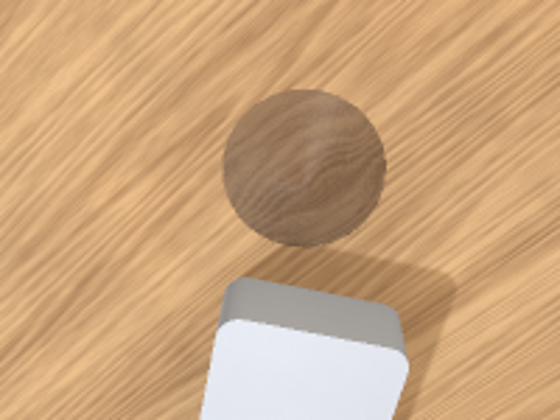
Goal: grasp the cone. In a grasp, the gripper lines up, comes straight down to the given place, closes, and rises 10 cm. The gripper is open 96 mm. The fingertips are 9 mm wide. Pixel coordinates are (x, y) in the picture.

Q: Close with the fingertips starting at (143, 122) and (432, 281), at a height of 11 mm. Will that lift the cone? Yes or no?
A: No
